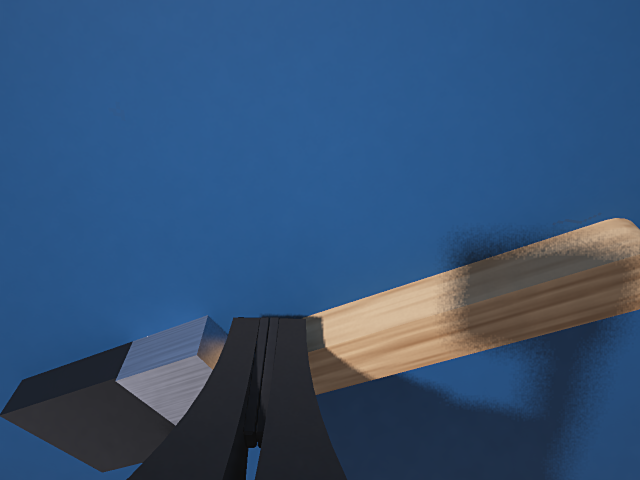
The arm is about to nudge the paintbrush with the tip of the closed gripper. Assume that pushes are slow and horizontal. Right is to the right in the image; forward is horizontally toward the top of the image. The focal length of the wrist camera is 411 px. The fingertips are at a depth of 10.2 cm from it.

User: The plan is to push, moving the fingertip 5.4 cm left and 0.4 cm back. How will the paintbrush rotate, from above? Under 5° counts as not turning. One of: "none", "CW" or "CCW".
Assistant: none

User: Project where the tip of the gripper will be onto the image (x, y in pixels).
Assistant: (59, 335)

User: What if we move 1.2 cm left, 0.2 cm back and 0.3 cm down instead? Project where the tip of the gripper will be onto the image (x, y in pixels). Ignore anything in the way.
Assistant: (225, 322)
